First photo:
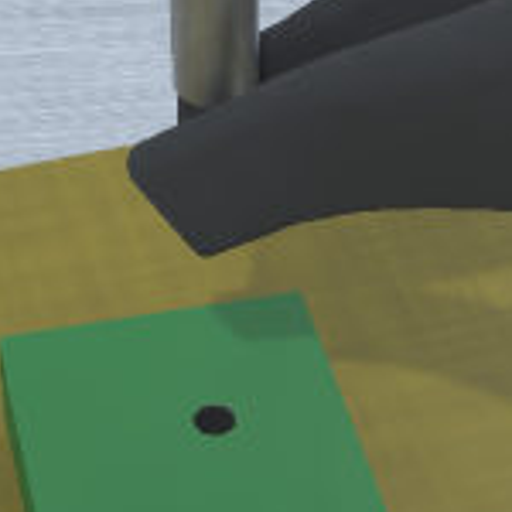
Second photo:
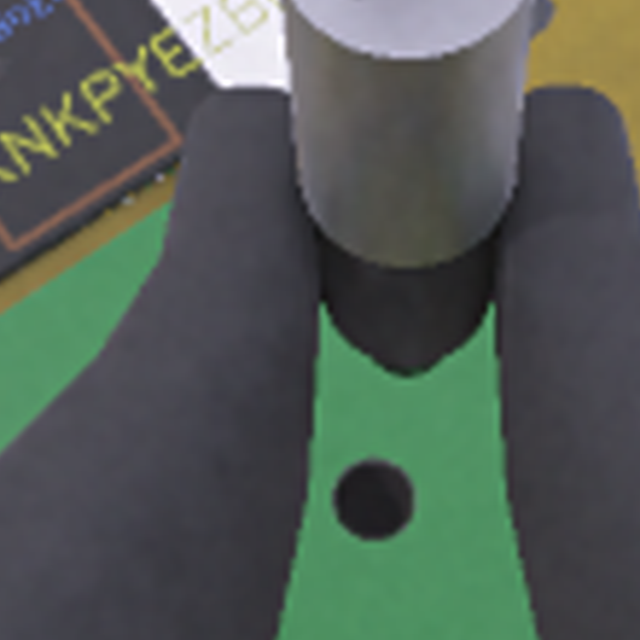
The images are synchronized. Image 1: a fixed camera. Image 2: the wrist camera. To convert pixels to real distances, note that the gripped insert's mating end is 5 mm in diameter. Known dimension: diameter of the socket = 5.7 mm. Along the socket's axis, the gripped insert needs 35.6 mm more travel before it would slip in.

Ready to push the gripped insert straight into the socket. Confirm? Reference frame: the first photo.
No. Swing the gripped insert's back end 3 degrees away from the camera, pivoting on its bottom. Then push it straight in.
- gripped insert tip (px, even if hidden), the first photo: (218, 229)
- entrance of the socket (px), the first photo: (214, 419)
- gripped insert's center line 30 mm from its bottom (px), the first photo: (215, 50)
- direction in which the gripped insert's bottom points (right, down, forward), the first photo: [0.02, 0.72, 0.70]
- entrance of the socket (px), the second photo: (374, 499)
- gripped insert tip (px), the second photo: (407, 337)
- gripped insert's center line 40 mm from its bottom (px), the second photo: (407, 27)
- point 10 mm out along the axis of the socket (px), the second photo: (382, 460)
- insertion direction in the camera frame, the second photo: [-0.07, 0.46, 0.89]
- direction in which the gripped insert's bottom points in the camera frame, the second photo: [0.00, 0.45, 0.89]
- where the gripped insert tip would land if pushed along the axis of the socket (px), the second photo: (374, 499)
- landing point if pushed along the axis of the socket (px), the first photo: (214, 419)
